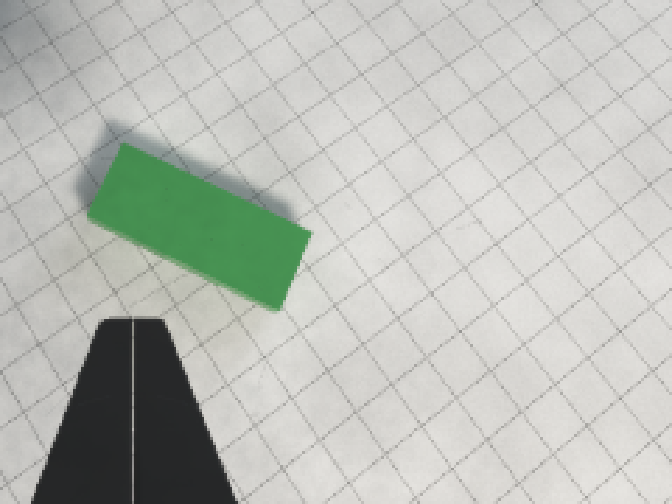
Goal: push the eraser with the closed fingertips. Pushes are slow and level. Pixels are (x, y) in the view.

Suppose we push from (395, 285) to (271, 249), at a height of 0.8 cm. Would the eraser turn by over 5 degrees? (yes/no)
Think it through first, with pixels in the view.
In the view, it goes mostly left.
The center of mass is at (197, 226).
The push's line passes through the center of mass.
Pushing left, through the center of mass, slides it with almost no turn.
Answer: no
